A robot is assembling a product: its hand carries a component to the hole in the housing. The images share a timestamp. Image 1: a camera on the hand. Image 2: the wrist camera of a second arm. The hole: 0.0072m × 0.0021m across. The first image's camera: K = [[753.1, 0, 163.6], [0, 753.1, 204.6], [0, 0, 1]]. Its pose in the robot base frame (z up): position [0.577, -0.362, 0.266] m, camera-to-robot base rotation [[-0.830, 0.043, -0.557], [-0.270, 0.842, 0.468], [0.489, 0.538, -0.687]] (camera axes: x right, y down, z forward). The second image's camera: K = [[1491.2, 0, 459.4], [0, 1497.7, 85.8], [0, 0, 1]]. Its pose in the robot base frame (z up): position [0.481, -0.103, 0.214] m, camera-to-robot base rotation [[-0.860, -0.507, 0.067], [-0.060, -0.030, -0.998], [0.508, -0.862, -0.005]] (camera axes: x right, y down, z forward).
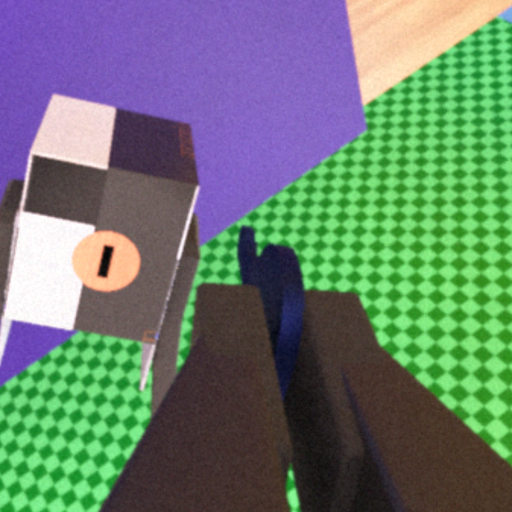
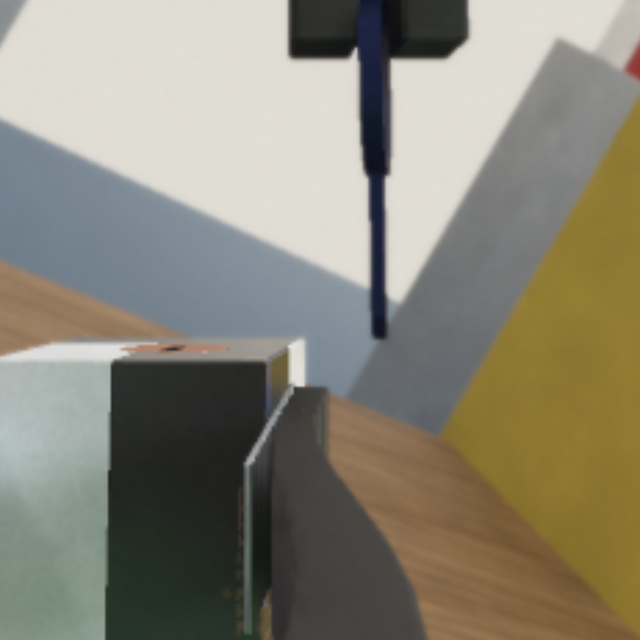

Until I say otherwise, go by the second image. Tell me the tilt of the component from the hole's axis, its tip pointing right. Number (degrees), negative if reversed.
1
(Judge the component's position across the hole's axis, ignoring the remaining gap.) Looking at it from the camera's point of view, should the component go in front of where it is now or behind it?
front
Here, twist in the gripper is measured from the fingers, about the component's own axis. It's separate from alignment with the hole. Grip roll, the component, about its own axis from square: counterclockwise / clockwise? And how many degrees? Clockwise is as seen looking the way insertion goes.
clockwise, 8 deg
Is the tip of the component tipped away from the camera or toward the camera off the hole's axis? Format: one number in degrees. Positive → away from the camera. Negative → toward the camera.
0
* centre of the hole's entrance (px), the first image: [105, 261]
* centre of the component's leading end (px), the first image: [244, 230]
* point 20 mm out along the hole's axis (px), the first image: [99, 320]
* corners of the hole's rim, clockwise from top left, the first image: [103, 244], [114, 246], [107, 278], [96, 276]
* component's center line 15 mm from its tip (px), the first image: [252, 270]
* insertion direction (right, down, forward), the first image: [-0.01, -0.43, 0.90]
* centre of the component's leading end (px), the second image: [379, 338]
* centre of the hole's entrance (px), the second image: [174, 348]
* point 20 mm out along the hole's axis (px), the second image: [178, 182]
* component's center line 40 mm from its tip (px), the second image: [375, 30]
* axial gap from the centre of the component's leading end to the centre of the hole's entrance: 0.4 mm
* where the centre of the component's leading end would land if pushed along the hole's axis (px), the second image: [379, 341]
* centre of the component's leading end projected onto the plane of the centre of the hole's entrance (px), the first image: [244, 229]
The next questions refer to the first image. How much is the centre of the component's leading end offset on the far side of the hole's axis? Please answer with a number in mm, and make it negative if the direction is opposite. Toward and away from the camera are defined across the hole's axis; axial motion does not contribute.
-5.2
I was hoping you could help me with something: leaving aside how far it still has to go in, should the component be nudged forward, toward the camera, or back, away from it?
back
